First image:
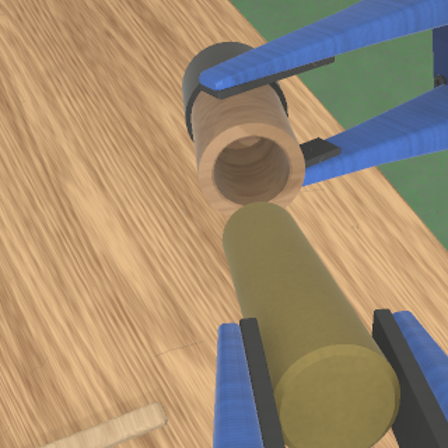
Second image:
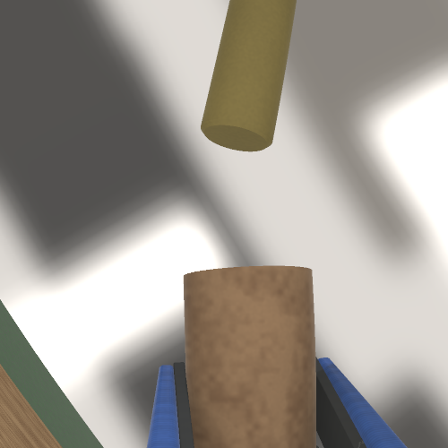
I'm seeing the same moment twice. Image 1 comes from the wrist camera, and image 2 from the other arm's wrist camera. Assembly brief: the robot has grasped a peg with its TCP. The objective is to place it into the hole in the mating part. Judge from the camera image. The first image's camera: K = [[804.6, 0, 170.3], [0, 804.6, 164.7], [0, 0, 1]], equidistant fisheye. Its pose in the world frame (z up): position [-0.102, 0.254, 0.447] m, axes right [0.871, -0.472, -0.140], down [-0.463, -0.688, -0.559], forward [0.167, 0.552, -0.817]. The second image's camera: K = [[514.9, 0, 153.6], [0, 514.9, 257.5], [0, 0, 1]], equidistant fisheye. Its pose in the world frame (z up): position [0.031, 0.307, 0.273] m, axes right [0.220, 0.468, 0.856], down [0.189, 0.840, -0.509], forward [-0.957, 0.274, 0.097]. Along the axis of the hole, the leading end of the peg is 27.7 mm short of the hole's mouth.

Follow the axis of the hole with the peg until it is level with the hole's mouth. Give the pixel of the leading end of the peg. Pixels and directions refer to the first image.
(245, 176)
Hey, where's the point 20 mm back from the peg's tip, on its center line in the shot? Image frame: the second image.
(252, 56)
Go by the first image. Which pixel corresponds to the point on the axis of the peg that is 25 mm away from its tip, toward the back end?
(278, 277)
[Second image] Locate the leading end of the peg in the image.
(235, 138)
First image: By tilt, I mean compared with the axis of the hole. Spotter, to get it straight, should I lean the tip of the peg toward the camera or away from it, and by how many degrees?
Toward the camera, 15°
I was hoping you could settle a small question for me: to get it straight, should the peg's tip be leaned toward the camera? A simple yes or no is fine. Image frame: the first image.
Yes
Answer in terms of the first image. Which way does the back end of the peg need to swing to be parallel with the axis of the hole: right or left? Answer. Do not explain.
left
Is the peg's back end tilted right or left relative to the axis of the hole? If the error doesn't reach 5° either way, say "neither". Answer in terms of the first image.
neither
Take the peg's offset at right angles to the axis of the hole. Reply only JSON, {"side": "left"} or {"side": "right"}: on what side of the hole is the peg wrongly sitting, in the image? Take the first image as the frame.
{"side": "left"}
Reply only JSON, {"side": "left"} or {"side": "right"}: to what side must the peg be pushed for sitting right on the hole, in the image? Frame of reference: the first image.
{"side": "right"}
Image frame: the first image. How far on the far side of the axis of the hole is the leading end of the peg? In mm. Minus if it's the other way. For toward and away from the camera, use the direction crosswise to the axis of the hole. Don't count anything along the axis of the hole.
0.3
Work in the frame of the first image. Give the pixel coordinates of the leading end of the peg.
(260, 237)
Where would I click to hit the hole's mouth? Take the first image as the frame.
(252, 172)
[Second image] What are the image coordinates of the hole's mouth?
(247, 274)
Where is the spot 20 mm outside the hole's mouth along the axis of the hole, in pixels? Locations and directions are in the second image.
(242, 172)
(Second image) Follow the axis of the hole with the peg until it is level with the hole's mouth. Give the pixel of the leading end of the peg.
(243, 275)
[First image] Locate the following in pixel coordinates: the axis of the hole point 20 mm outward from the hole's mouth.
(263, 215)
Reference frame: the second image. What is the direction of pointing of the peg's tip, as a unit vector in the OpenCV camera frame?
[-0.23, 0.97, -0.11]
